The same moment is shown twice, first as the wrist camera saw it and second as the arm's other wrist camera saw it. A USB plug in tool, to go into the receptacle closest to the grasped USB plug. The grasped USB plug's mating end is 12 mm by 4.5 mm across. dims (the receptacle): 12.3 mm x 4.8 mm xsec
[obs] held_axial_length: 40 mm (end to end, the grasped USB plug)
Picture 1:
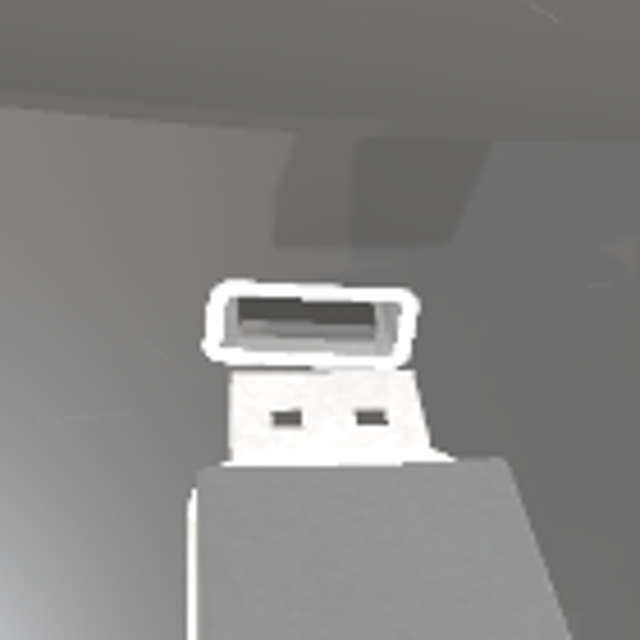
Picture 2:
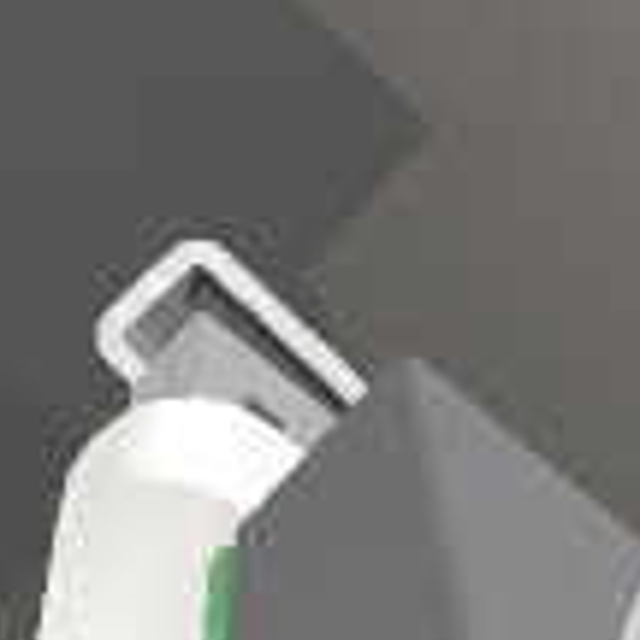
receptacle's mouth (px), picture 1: (311, 326)
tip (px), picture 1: (320, 396)
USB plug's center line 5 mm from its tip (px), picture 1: (326, 438)
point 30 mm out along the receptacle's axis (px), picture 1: (352, 602)
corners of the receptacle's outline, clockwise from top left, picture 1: (226, 293), (403, 302), (393, 357), (219, 349)
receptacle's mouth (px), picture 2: (261, 395)
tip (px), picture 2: (279, 438)
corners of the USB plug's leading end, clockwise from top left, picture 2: (201, 306), (429, 489), (355, 568), (128, 386)
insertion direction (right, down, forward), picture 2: [0.00, -0.17, 0.99]
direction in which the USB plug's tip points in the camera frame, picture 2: [-0.01, -0.17, 0.99]
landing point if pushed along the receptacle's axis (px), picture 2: (281, 368)
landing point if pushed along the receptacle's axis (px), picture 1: (312, 343)

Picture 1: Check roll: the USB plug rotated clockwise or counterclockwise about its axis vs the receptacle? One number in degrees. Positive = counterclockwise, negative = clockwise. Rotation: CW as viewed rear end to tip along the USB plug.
4

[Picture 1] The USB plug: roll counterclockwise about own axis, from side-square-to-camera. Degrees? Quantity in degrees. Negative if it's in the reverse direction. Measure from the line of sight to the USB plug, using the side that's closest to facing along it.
-9

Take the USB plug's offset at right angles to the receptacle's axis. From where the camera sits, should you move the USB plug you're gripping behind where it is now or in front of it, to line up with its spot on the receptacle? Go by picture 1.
In front

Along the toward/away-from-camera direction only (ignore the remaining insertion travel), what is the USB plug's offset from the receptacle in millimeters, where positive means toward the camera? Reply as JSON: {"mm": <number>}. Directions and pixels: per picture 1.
{"mm": -1.4}
